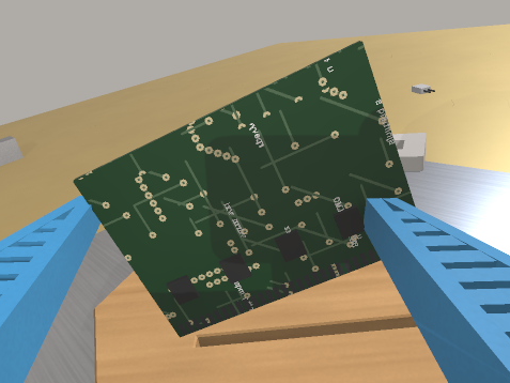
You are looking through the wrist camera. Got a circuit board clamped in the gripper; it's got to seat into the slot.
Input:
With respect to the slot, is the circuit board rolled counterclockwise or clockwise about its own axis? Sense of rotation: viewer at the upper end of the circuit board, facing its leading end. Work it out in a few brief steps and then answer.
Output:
Across its leading end, its midline runs from (184, 334) to (420, 243)
Matched to the slot, that would run from (185, 326) to (425, 249)
So it's rolled about 5° counterclockwise
So: Counterclockwise
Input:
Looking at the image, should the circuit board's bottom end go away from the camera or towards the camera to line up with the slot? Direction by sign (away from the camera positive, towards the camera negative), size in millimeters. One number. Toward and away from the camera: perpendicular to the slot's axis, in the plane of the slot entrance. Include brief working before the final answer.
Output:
Leading end at (296, 291), slot at (320, 329)
Gap along the axis ≈ 12.8 mm
Pushed straight in, it lands at (302, 330)
Its miss has a component of 0.3 px away from the camera
Scale that way ≈ 2.85 px/mm
Offset = 0.3 / 2.85 = 0.1 mm
So: -0.1
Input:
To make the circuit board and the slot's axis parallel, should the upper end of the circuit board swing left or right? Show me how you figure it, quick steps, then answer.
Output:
Leading end at (296, 291)
30 mm back along its center line: (245, 189)
If it were straight, that would be at (278, 180)
The difference has a component of 34.4 px left
At about 4.64 px/mm, that's 34.4 / 4.64 = 7.4 mm
Its upper end leans asin(7.4 / 30) = 14° that way, so its leading end points right
So: Right
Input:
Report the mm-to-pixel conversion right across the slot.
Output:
4.0
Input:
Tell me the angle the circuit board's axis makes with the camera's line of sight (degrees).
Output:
53
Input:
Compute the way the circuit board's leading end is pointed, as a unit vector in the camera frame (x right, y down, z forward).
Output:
[0.43, 0.82, 0.38]
